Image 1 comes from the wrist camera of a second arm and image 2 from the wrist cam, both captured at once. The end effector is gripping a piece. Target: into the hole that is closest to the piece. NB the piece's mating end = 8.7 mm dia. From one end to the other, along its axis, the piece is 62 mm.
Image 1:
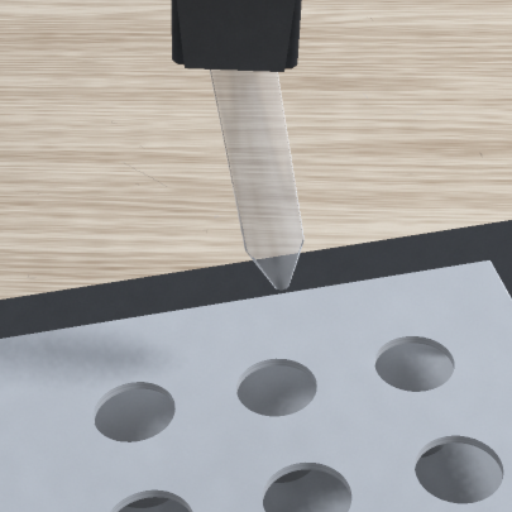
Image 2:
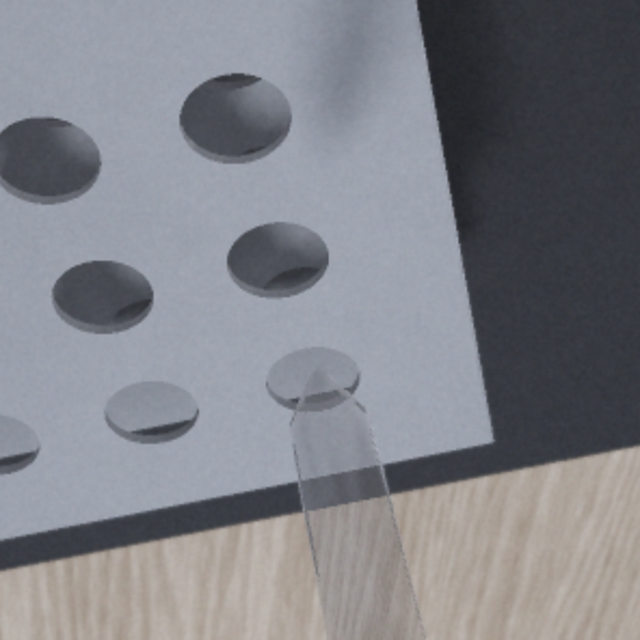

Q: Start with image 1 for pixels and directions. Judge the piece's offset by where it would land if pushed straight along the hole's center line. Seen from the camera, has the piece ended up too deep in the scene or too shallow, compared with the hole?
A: Too deep

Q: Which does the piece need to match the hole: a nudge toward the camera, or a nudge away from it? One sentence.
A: It needs a nudge toward the camera.

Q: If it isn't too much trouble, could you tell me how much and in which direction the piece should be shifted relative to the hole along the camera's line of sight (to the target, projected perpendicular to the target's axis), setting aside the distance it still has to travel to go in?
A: 3.1 mm toward the camera

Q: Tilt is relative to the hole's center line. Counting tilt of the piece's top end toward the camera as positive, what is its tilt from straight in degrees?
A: -3.2°

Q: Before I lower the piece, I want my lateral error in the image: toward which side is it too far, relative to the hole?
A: The right.

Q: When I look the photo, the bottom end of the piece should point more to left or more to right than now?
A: left

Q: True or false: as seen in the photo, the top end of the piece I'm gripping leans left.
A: True
